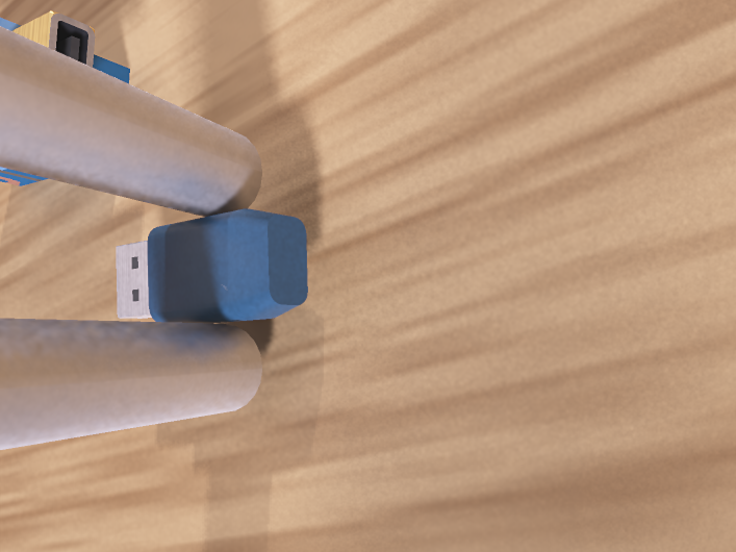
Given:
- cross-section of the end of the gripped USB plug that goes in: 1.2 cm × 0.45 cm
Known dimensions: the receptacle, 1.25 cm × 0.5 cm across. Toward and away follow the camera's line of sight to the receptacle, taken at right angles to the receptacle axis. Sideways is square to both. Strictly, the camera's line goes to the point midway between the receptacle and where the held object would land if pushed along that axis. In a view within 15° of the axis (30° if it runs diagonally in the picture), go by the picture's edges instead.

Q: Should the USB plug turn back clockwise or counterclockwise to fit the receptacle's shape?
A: clockwise
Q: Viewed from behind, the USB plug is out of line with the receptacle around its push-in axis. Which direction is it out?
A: Counterclockwise
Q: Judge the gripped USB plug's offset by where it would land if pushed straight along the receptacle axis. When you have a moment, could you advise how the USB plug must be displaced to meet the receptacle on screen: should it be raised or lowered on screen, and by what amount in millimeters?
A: Raised, 36.3 mm
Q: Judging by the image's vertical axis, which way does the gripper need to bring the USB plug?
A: Up
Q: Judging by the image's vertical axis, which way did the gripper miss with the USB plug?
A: Down
